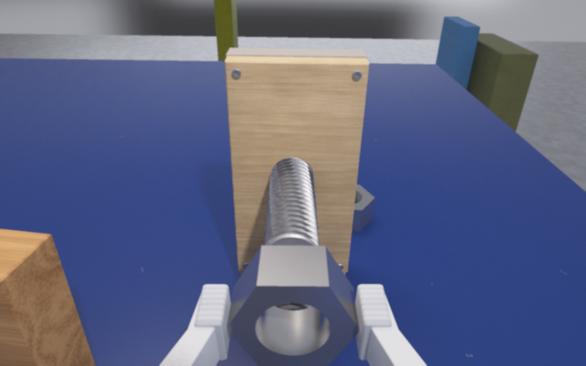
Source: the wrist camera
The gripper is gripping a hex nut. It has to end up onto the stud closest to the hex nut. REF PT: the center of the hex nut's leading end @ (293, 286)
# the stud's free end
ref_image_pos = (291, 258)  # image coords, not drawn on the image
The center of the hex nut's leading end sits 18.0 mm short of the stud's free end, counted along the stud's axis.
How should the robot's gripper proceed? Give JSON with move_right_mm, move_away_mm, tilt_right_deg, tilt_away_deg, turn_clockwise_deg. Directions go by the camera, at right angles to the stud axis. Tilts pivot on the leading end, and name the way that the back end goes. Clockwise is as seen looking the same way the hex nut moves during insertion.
{"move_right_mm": -0.7, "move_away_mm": 1.6, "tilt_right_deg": 1, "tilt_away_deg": 1, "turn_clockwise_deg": 0}
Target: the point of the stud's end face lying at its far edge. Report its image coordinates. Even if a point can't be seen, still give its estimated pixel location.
(291, 278)
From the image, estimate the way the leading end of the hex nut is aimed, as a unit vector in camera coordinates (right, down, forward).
[0.01, -0.49, 0.87]
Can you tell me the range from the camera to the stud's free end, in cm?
17.6 cm
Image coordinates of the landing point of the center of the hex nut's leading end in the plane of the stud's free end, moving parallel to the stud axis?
(293, 255)
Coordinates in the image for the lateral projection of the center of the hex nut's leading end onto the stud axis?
(291, 289)
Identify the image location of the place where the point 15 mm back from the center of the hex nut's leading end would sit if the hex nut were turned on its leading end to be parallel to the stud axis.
(293, 318)
